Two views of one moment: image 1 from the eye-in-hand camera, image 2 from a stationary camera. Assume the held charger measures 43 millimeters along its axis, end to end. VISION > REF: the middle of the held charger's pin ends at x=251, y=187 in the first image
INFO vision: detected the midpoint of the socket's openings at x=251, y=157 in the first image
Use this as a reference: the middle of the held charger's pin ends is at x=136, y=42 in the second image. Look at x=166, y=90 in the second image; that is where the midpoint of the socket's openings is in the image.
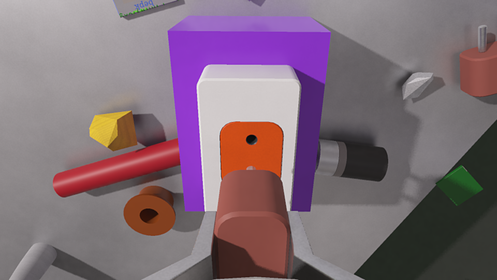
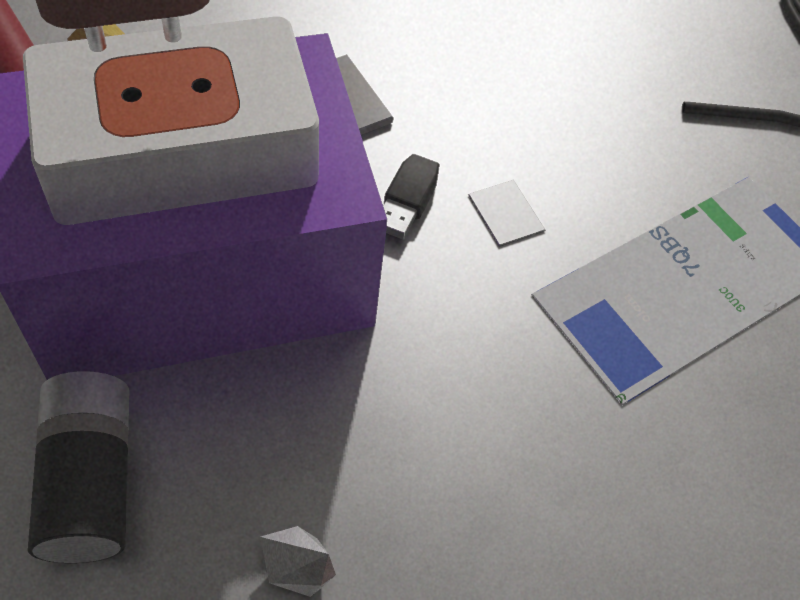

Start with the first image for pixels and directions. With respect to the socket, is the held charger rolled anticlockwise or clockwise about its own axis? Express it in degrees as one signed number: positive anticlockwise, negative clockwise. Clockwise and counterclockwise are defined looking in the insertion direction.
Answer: 0

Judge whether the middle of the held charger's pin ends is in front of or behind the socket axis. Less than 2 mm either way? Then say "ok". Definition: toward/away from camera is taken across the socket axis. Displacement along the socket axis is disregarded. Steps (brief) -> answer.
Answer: The first image: tip at x=251, y=187, socket at x=251, y=157
The second image: tip at x=136, y=42, socket at x=166, y=90
Let g be the gap along the axis, d the offset away from the first image's camera, and s the offset to the right in the first image
s ≈ -0.4 mm
In the first image it looks 13.6 mm out along the axis: 0.5 g + 0.87 d = 13.6
In the second image it looks 12.7 mm out along the axis: 0.7 g - 0.02 d - 0.71 s = 12.7
Solving: g = 17.9 mm, d = 5.4 mm
So: Behind
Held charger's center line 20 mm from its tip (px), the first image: x=251, y=217
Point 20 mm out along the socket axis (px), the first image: x=251, y=180
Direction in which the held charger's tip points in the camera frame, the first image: [0.00, -0.45, 0.89]
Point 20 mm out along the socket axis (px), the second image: x=156, y=34
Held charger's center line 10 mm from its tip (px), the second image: x=129, y=12
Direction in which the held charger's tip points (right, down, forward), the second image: [-0.08, 0.53, 0.85]
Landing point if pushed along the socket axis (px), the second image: x=146, y=92
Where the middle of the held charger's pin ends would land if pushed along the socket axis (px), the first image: x=250, y=166

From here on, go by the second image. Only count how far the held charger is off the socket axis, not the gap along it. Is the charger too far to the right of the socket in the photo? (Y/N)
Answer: N

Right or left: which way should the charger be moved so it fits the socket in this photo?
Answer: right
